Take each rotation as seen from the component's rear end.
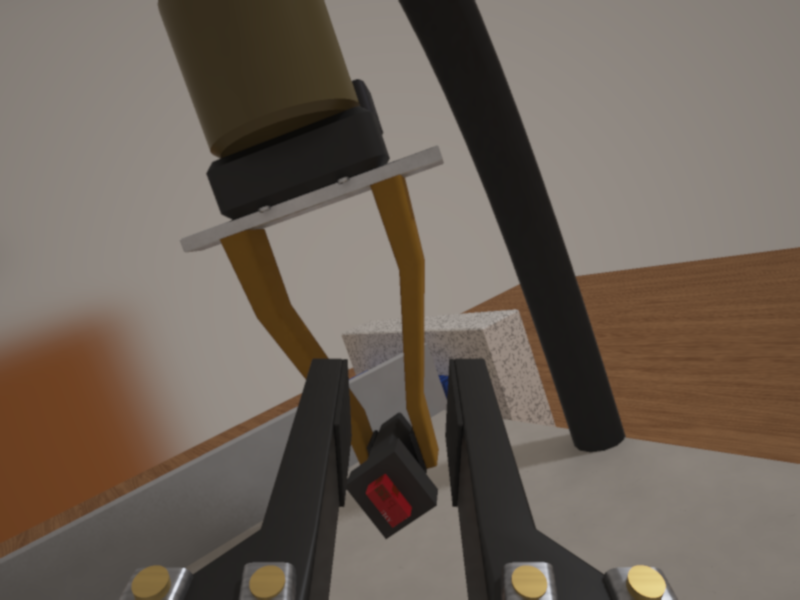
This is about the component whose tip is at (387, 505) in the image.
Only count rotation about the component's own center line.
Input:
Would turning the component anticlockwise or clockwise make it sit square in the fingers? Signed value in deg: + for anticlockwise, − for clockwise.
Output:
18.8
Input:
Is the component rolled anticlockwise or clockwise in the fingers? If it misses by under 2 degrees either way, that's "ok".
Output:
clockwise
